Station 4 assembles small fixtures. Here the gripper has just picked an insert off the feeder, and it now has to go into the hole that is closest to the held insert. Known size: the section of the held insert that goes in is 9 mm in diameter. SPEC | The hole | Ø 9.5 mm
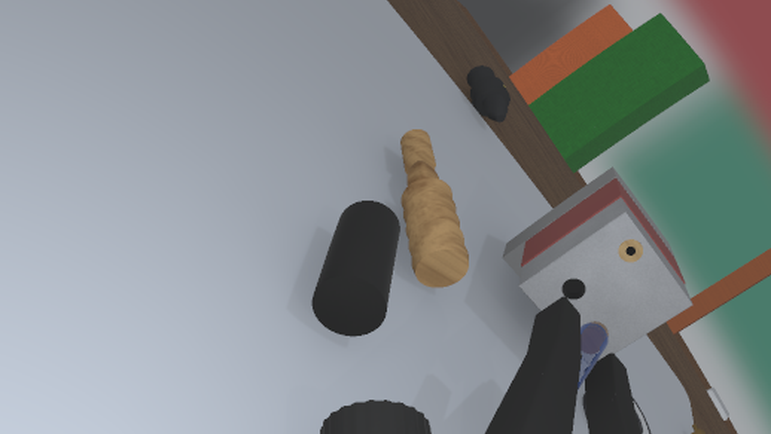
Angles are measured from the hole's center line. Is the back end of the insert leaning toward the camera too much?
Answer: Yes
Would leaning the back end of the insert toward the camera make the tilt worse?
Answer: Yes
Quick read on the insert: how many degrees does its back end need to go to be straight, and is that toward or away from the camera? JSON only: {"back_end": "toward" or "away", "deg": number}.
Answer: {"back_end": "away", "deg": 14}
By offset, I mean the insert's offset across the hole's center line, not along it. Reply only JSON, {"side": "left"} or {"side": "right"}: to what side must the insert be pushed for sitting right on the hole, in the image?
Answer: {"side": "left"}
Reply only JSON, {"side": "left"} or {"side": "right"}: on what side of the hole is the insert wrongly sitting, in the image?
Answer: {"side": "right"}
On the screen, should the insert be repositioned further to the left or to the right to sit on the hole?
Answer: It should be repositioned further to the left.
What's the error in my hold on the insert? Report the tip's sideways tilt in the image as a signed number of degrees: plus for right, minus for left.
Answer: 14°
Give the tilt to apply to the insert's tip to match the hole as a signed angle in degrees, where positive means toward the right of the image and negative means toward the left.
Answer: -14°
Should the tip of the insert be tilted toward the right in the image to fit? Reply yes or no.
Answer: no
